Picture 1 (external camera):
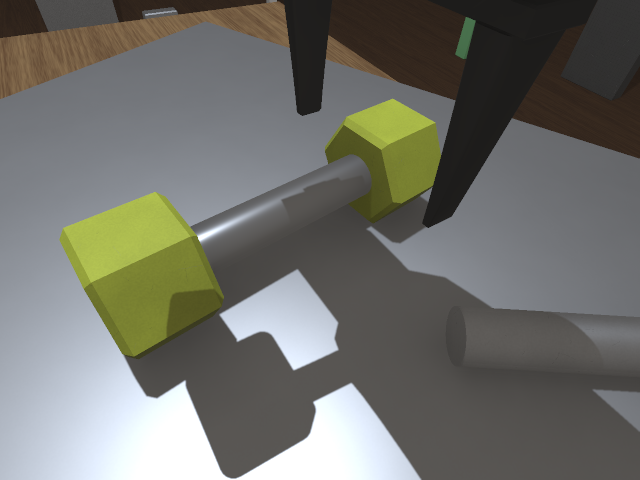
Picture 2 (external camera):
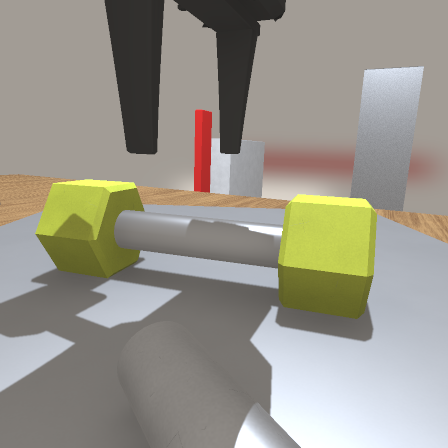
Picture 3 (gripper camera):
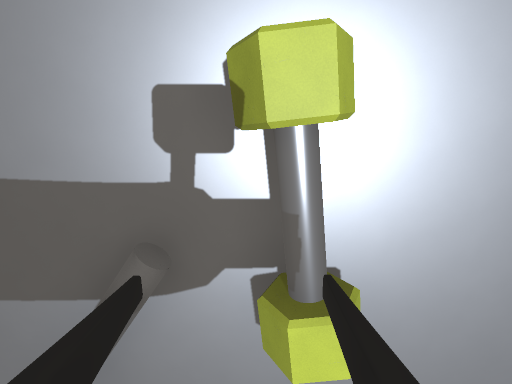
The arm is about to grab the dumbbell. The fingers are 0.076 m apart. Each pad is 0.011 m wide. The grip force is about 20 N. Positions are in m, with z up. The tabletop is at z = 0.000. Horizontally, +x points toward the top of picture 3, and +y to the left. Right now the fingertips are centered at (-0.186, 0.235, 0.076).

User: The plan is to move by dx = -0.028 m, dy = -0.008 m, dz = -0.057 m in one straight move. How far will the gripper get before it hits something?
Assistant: About 0.042 m

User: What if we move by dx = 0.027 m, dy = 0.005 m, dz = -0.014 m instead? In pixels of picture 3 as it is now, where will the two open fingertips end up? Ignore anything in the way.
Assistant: (136, 215) and (307, 214)

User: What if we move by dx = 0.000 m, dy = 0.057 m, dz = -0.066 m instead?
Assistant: (93, 229) and (211, 228)
